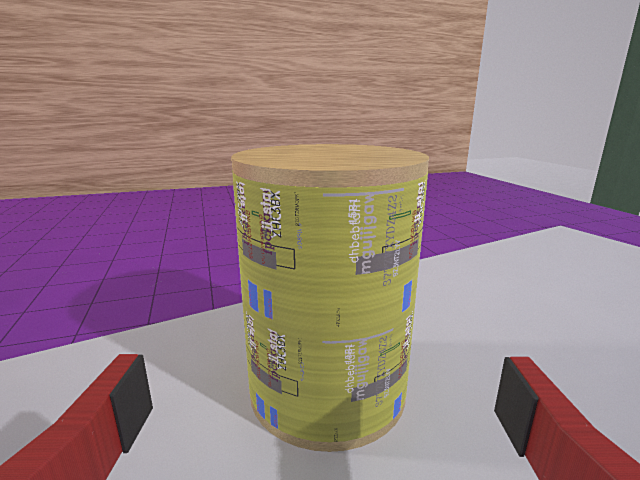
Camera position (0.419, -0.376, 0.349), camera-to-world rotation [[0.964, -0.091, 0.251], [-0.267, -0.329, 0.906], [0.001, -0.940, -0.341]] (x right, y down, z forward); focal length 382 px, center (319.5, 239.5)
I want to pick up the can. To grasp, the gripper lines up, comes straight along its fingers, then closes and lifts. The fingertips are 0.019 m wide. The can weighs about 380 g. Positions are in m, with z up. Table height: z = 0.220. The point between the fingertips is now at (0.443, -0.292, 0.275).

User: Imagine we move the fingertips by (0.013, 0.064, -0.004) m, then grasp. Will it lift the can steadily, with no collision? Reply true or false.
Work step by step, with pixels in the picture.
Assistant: Open fingertips: (201, 287) and (421, 288)
Their height above the table: 0.051 m
Way in: clear.
The fingers overlap it by 0.040 m from their tips.
Width at the pads: 0.073 m
Once gripped, the pads press on it head-on.
Weight: about 380 g
Center of mass: (328, 283)
The pads can hold that.
Answer: true

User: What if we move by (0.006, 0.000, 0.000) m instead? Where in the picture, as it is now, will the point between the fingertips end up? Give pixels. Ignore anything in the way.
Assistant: (342, 379)

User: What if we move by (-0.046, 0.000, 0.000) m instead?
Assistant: (145, 417)

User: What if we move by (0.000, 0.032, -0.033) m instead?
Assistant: (300, 398)

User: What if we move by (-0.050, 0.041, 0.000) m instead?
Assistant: (149, 330)

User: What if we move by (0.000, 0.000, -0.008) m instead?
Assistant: (322, 405)

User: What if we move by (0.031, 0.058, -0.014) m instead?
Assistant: (352, 309)

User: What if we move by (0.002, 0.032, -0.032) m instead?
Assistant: (305, 394)
